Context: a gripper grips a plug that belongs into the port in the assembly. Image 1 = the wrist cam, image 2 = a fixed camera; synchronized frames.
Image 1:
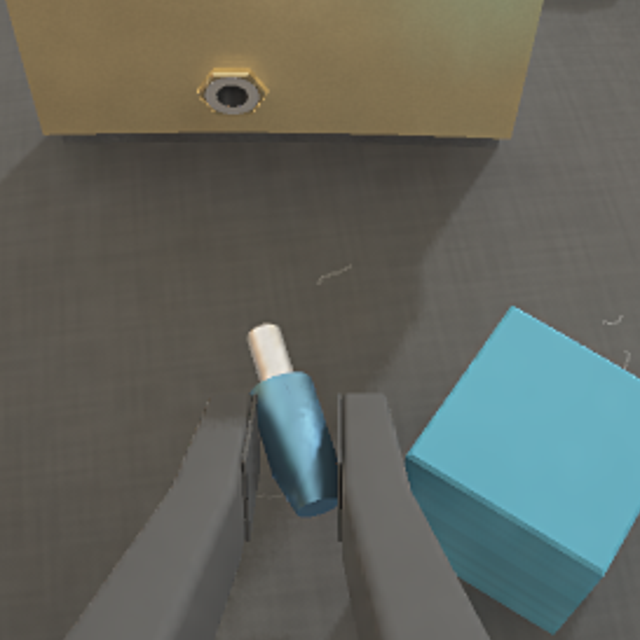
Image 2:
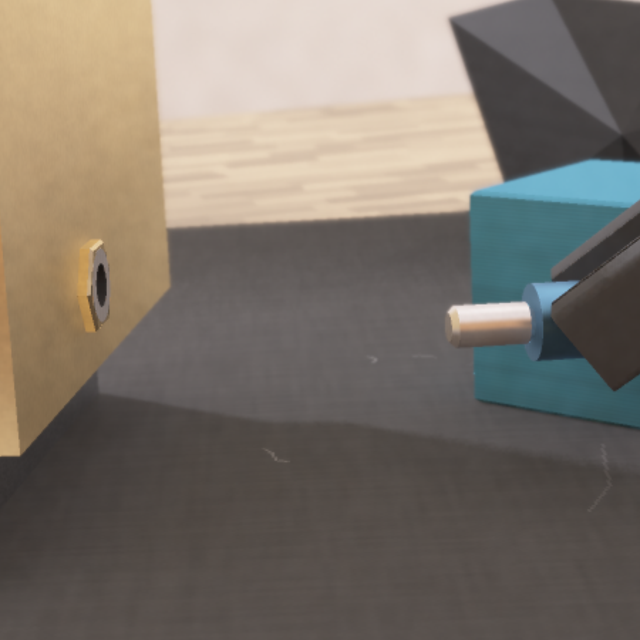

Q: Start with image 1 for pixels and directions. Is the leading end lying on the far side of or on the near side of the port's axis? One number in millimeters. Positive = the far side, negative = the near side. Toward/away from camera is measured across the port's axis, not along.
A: 8
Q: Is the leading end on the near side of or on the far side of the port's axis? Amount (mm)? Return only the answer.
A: far side, 8 mm
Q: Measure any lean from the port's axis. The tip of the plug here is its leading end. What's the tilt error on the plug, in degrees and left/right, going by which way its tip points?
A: 17° left
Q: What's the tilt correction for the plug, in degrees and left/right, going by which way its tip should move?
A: 17° right
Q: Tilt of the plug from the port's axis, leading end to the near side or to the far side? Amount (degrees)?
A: 0 degrees
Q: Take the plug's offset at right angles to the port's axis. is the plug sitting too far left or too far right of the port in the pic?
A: too far right
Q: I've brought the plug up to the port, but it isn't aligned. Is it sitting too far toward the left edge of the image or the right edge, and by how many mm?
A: The right edge, 8 mm
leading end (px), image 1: (262, 330)
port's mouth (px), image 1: (232, 96)
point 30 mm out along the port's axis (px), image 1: (220, 229)
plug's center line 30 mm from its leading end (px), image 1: (315, 499)
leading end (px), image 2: (448, 327)
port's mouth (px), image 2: (101, 285)
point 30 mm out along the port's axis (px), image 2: (331, 279)
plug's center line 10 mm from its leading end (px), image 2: (524, 322)
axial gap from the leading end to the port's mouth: 44 mm
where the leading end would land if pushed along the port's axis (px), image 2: (117, 333)
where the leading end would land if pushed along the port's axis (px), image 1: (272, 126)
